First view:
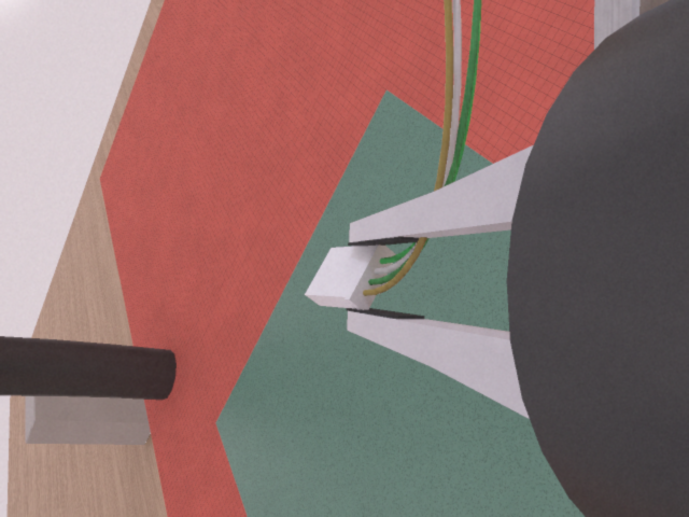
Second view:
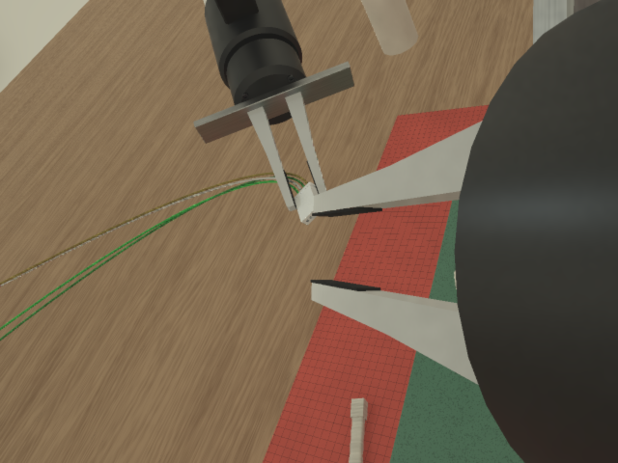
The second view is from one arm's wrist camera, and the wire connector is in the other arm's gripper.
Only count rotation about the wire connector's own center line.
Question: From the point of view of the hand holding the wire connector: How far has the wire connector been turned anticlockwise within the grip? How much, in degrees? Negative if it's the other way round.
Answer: -32
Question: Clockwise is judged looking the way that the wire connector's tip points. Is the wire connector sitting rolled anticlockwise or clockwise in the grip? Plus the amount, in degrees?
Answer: 32 deg clockwise
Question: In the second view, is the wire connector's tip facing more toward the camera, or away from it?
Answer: toward
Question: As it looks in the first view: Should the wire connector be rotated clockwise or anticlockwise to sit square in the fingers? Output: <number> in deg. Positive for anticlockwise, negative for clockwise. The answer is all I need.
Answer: 32
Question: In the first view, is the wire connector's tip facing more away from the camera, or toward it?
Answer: away
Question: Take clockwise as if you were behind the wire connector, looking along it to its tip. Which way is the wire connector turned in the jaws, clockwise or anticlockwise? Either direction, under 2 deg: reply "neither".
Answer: clockwise
